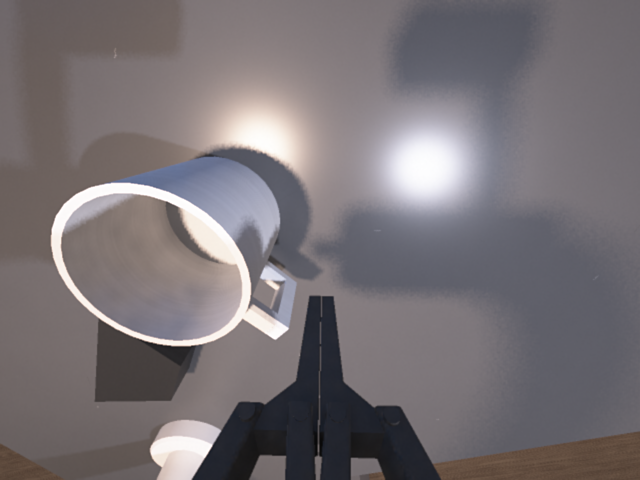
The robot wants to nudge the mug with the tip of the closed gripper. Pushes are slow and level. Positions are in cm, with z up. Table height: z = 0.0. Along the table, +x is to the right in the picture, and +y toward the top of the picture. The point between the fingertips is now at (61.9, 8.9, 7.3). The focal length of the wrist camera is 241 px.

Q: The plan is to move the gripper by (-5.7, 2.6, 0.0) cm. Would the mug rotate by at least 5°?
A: Yes

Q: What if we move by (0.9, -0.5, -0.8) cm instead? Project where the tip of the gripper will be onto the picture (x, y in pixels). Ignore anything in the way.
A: (338, 305)

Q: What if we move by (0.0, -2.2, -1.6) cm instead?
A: (321, 317)

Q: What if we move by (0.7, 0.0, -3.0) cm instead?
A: (334, 273)
